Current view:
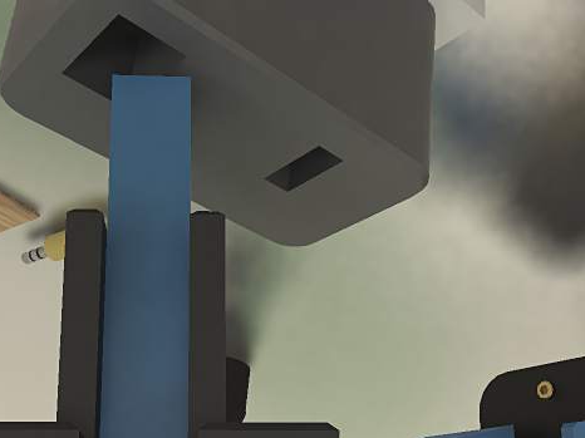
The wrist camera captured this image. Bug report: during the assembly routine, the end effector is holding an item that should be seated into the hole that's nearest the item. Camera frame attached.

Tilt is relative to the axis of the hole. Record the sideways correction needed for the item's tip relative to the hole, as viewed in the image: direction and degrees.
Right, 8°
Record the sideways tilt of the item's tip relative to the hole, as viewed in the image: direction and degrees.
Left, 8°
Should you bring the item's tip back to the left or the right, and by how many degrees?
The right, 8°
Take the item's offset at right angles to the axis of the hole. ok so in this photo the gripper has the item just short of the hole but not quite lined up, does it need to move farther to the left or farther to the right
farther to the left
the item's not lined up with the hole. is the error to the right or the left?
to the right
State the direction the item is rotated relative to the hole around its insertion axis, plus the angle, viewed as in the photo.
counterclockwise, 35°
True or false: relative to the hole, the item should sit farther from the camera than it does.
False
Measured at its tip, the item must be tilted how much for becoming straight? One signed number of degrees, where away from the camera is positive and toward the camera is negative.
+3°
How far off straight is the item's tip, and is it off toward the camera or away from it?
3°, toward the camera
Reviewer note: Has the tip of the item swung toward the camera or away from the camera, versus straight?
The tip has swung 3° toward the camera.
